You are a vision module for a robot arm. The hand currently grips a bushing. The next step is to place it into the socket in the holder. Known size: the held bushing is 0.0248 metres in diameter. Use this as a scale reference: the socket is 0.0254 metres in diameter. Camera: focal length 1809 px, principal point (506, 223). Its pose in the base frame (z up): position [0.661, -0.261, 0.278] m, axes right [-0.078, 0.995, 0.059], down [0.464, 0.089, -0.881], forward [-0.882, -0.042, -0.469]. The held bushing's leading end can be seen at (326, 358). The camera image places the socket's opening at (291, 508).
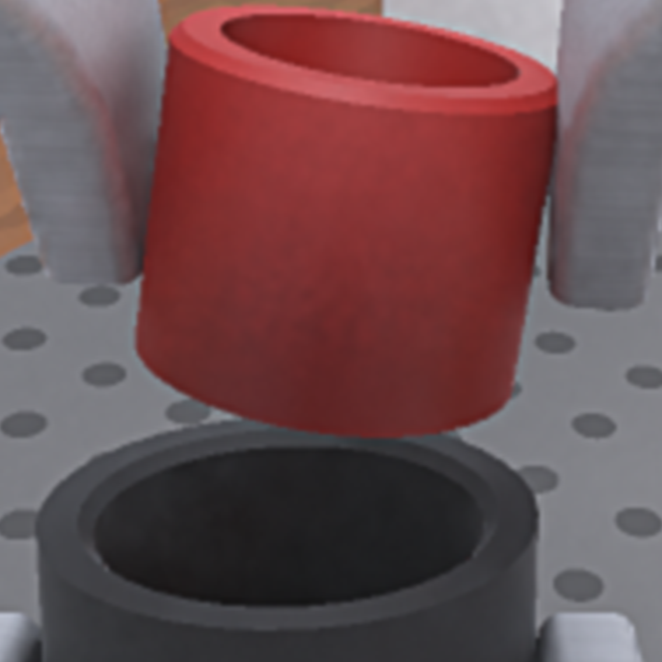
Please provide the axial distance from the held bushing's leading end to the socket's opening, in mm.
10 mm
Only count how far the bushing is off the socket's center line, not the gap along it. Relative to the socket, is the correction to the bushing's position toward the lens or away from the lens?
Toward the lens
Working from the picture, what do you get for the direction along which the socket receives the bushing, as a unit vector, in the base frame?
[0.21, 0.05, -0.98]
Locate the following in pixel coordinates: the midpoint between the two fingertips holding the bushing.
(356, 206)
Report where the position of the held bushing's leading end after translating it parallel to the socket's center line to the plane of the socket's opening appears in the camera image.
(327, 492)
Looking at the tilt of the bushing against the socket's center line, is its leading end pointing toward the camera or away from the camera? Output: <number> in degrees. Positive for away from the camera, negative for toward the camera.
1
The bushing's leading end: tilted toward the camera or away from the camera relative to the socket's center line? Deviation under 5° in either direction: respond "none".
none
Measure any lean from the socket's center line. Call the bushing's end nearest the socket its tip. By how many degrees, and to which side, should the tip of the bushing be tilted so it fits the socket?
8° to the right
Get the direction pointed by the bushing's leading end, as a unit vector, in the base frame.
[0.21, -0.09, -0.97]
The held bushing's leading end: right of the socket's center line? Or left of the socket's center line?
Right
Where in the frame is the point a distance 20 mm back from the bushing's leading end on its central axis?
(369, 60)
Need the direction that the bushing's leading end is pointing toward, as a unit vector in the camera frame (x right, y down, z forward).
[-0.16, 0.95, 0.28]
